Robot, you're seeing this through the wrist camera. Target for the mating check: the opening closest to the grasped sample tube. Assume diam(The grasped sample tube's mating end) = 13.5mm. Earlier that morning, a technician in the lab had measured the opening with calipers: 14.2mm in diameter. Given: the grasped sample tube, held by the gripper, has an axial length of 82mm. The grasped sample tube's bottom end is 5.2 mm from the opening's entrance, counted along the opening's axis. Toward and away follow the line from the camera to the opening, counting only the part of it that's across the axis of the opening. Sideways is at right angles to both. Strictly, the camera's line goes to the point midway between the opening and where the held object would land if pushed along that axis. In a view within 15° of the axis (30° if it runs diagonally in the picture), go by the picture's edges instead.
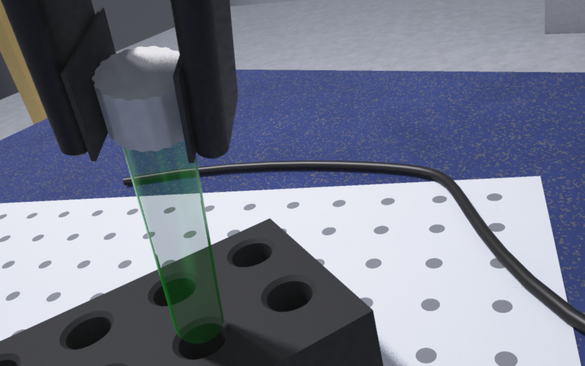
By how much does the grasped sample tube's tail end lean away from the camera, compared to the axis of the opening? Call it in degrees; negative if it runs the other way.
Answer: -20

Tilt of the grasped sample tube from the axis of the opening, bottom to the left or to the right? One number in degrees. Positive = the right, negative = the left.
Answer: -4

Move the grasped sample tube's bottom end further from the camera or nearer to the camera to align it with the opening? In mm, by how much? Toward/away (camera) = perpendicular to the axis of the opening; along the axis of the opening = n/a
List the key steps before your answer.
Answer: Bottom at (199, 323), opening at (201, 337)
Gap along the axis ≈ 5.2 mm
Pushed straight in, it lands at (204, 337)
Its miss has a component of 1.4 px nearer to the camera
Scale that way ≈ 2.27 px/mm
Offset = 1.4 / 2.27 = 0.6 mm
=> 0.6 mm further

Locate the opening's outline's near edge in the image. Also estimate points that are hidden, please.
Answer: (207, 352)

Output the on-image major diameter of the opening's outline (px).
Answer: 51

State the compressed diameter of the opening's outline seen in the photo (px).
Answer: 32

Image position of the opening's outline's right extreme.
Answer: (224, 327)

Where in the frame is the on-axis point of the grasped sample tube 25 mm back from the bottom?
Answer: (187, 269)

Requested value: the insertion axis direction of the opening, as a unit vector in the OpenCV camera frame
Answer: [0.21, 0.87, 0.46]

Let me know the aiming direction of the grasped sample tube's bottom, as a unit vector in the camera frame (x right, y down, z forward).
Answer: [0.00, 0.71, 0.70]

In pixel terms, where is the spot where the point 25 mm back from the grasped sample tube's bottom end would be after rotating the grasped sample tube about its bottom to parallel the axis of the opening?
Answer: (172, 250)

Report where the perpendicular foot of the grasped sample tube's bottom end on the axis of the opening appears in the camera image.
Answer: (196, 323)
